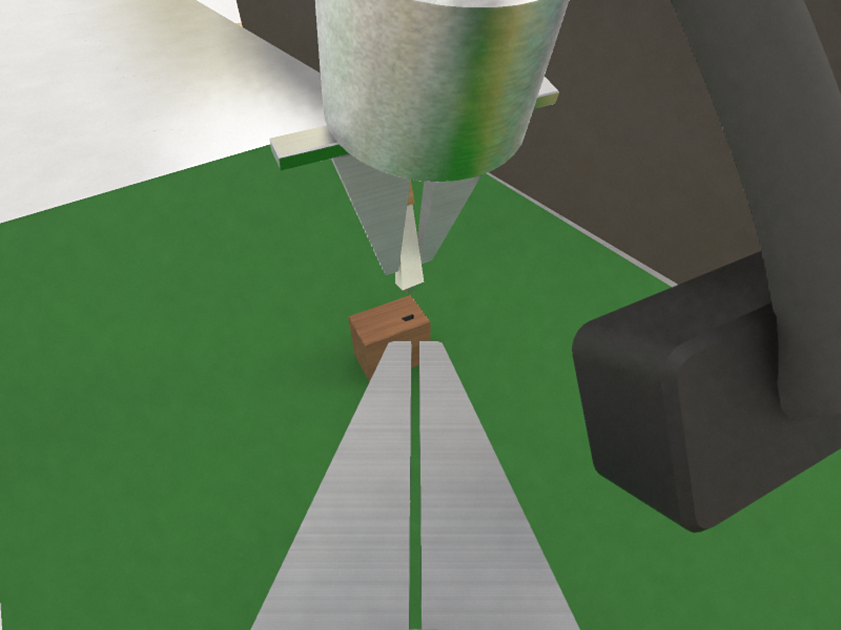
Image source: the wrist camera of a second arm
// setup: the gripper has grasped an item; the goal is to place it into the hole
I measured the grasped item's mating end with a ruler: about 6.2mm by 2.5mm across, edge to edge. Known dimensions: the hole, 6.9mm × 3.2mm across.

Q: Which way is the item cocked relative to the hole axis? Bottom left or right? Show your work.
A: Bottom at [410, 291]
30 mm back along its center line: [405, 241]
If it were straight, that would be at [408, 244]
The difference has a component of 2.3 px left
At about 2.12 px/mm, that's 2.3 / 2.12 = 1.1 mm
Its tail end leans asin(1.1 / 30) = 2° that way, so its bottom points right
Final answer: Right
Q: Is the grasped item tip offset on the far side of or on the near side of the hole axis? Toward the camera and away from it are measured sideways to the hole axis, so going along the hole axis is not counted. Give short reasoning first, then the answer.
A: Bottom at [410, 291], hole at [408, 317]
Gap along the axis ≈ 21.9 mm
Pushed straight in, it lands at [411, 322]
Its miss has a component of 4.5 px to the near side
Scale that way ≈ 1.29 px/mm
Offset = 4.5 / 1.29 = 3.5 mm
Final answer: Near side
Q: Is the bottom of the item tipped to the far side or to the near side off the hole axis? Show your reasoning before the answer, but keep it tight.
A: If it were straight, the item would be seen about 49° from end-on
It's seen about 54° from end-on
Its tail end leans 54 - 49 = 5° to the far side, so its bottom points to the near side
Final answer: Near side
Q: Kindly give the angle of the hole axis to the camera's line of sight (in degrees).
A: 46
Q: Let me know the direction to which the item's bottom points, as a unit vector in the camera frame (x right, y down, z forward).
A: [0.07, 0.77, 0.63]
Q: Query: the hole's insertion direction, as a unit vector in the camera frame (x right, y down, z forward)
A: [0.03, 0.72, 0.69]
